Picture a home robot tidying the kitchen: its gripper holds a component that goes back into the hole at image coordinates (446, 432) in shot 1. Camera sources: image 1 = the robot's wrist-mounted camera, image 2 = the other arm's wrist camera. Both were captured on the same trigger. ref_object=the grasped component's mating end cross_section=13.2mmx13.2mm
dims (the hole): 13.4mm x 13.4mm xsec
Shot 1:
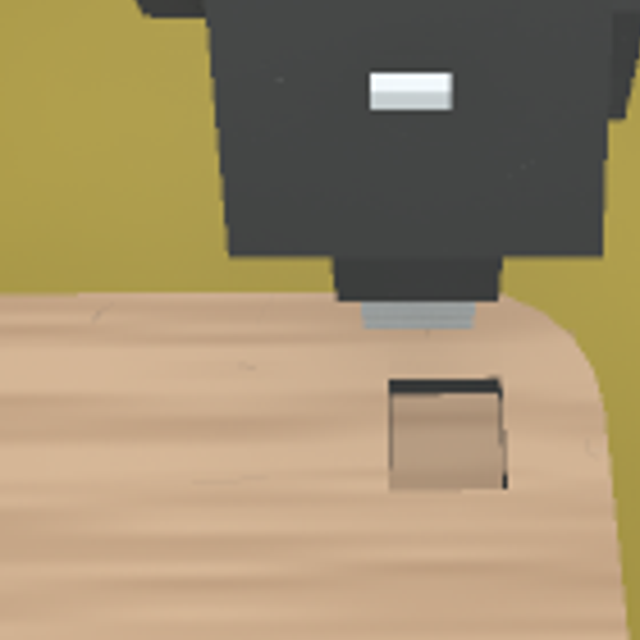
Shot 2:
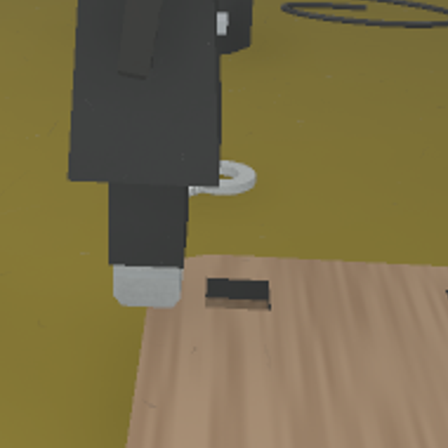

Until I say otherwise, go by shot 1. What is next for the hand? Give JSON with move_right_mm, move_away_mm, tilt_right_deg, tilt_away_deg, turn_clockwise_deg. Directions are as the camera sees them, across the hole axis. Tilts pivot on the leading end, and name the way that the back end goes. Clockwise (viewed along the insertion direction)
{"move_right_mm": 3.6, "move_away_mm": -18.2, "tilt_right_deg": 0, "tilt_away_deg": -1, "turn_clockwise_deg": -1}

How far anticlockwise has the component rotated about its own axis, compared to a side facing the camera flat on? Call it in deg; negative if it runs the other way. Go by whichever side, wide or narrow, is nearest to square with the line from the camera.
-1.4

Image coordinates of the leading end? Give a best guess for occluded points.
(418, 291)

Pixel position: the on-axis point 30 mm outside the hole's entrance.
(451, 318)

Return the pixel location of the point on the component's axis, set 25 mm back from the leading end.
(416, 180)

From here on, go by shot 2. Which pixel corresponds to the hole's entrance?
(237, 293)

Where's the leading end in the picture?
(149, 294)

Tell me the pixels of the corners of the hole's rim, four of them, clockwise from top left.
(206, 277), (268, 280), (271, 310), (205, 307)

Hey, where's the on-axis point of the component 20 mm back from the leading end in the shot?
(150, 205)

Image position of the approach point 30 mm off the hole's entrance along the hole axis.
(247, 157)

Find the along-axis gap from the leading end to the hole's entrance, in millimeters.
0.2

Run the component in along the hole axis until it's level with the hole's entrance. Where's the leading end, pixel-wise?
(149, 295)

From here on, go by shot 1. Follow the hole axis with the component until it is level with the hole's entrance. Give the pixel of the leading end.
(418, 291)
